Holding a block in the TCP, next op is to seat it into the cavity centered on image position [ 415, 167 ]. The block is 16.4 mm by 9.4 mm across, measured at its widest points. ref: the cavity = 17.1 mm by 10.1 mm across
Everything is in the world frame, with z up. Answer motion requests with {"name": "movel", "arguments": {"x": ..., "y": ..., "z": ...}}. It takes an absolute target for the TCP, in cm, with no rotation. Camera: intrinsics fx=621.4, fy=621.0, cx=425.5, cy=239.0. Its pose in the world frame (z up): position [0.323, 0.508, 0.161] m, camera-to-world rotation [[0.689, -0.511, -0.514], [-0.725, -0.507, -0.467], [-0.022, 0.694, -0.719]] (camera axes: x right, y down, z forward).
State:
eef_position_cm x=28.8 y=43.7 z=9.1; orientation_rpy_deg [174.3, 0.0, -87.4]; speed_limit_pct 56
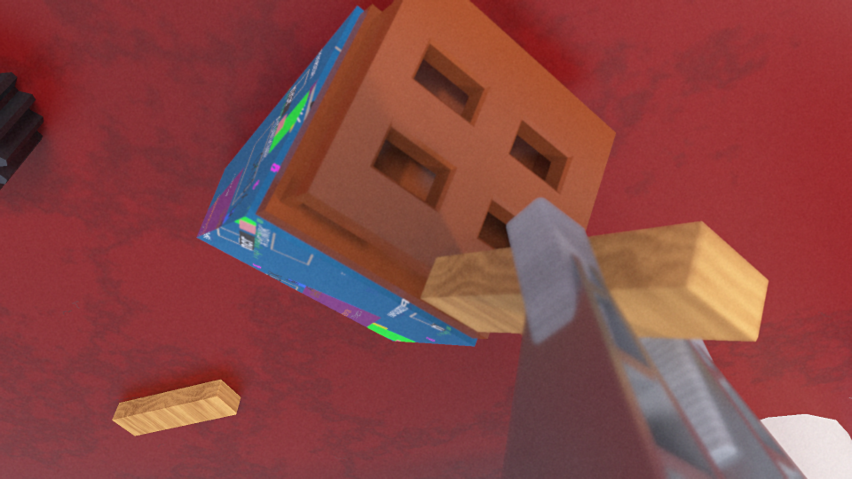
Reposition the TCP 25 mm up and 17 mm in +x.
{"name": "movel", "arguments": {"x": 30.5, "y": 43.7, "z": 11.6}}
